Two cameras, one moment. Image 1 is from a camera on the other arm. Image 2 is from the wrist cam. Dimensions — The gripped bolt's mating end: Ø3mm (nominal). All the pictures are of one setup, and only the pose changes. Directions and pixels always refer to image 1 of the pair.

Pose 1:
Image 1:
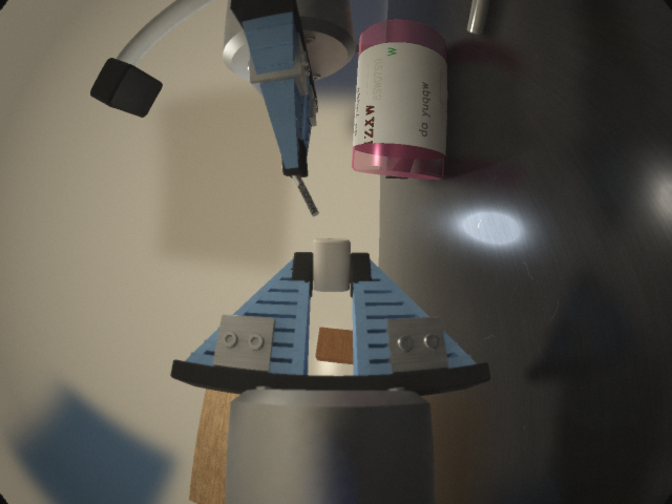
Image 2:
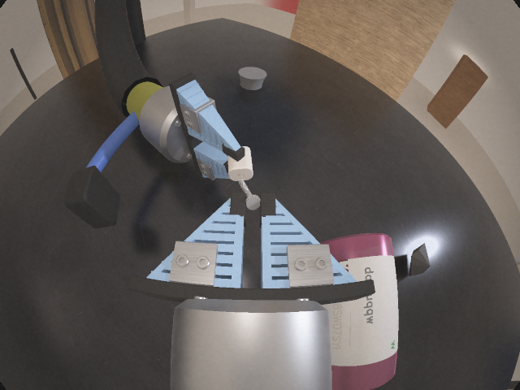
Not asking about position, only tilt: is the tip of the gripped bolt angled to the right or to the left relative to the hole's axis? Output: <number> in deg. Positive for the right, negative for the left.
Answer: 27

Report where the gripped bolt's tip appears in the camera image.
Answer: [315, 214]

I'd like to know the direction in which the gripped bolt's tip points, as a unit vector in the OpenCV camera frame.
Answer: [0.45, 0.88, -0.11]

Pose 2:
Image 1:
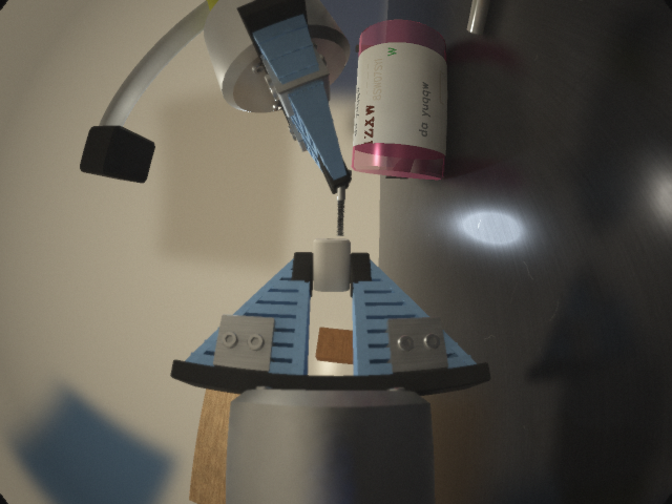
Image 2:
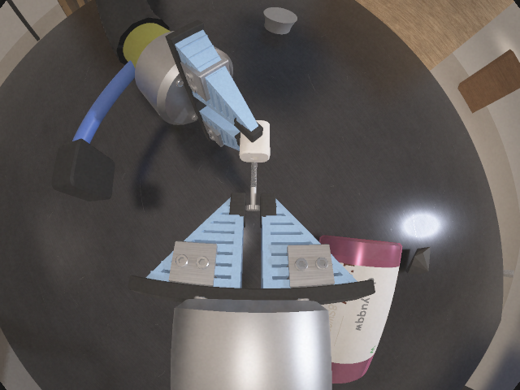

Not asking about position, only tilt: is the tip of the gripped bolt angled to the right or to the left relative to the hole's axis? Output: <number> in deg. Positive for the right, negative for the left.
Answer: -1

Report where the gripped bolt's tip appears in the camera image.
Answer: [340, 235]

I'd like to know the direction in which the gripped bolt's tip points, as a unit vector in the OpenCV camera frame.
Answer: [-0.03, 0.99, 0.11]
